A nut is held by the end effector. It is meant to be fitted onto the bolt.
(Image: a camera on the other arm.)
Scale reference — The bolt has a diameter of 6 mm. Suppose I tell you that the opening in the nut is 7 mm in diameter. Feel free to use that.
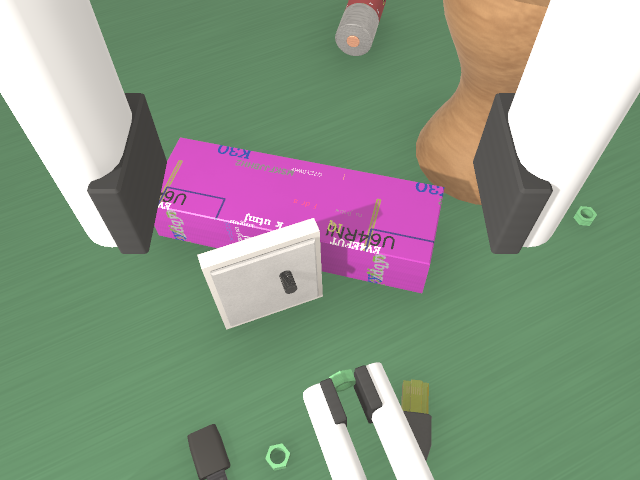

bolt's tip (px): (291, 290)
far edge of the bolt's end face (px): (292, 293)
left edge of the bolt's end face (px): (285, 292)
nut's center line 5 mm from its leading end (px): (344, 386)
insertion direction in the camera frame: [-0.35, -0.78, 0.52]
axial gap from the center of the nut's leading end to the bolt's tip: 44.1 mm
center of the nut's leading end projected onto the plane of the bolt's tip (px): (303, 285)
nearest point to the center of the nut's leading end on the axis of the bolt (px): (326, 380)
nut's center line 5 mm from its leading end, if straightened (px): (344, 386)
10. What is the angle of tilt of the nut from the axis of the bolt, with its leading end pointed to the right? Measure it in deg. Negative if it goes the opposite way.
0
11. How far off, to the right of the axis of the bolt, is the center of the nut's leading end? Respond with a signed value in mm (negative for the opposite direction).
5.9
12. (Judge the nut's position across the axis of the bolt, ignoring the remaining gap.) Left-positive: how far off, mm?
-5.9 mm
